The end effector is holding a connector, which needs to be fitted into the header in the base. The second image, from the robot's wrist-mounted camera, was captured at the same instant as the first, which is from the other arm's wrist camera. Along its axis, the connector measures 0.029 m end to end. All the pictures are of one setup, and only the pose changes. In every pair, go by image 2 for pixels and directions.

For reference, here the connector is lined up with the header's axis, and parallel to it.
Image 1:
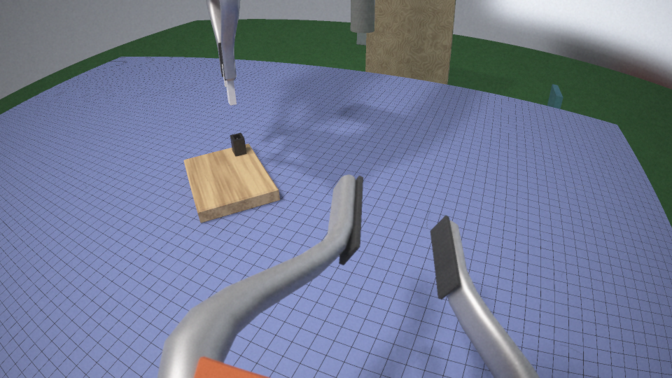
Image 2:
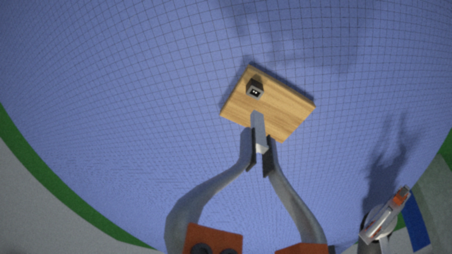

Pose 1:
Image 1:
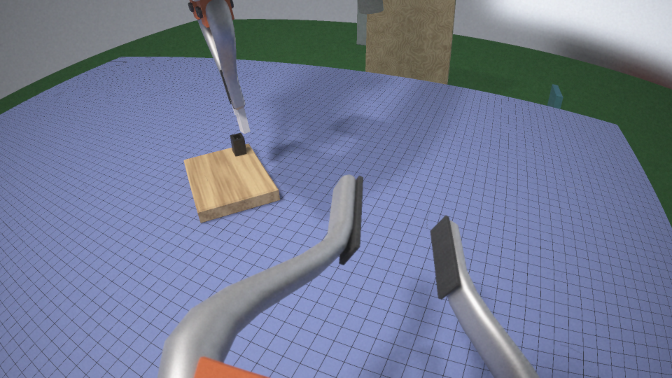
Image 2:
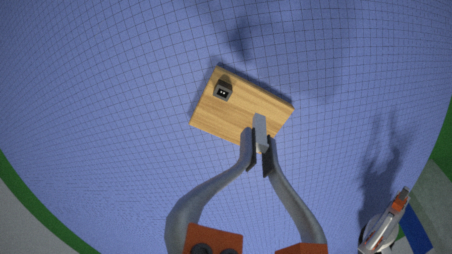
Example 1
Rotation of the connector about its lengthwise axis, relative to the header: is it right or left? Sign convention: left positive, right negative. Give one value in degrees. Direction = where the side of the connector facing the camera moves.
+8
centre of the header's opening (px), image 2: (222, 93)
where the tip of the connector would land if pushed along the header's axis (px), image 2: (256, 107)
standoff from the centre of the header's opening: 14.2 mm
